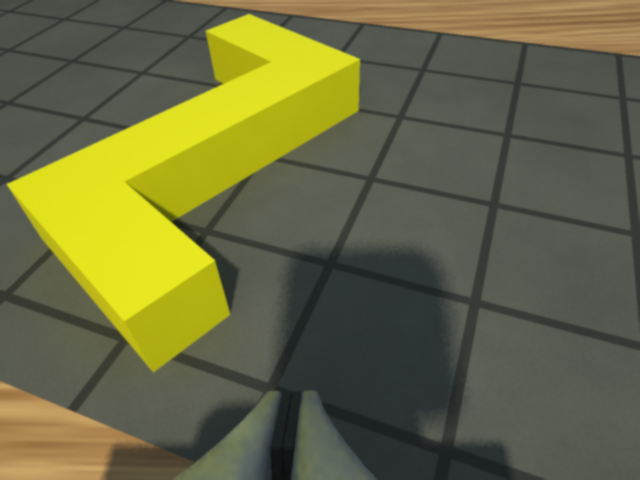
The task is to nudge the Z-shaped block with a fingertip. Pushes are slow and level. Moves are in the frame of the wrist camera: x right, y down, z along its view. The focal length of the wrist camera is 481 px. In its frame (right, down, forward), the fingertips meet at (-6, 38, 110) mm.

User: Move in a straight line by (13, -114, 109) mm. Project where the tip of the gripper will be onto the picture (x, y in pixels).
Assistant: (334, 73)

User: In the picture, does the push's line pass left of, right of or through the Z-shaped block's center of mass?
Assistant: Right of it

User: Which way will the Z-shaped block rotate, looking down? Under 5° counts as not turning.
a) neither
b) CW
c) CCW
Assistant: c

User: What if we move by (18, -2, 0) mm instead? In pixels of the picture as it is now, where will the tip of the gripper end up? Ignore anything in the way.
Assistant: (371, 398)

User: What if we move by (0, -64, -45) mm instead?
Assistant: (273, 46)

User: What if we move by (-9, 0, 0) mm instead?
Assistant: (254, 406)

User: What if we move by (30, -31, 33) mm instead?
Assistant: (400, 262)
